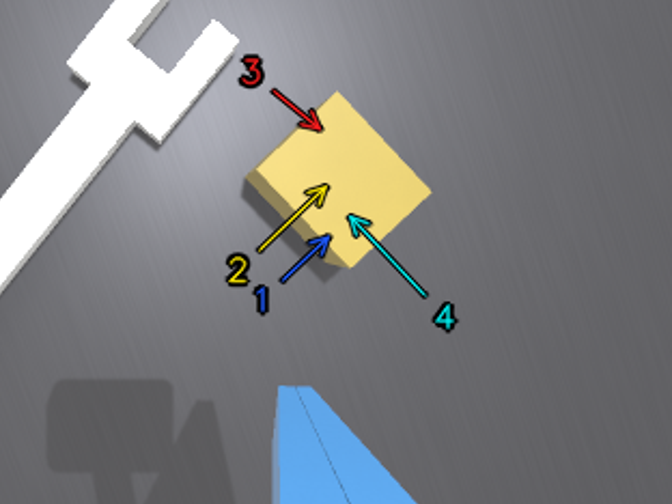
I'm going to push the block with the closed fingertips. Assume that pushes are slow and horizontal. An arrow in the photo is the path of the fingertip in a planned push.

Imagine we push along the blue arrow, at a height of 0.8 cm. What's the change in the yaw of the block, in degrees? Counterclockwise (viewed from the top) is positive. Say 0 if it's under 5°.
16
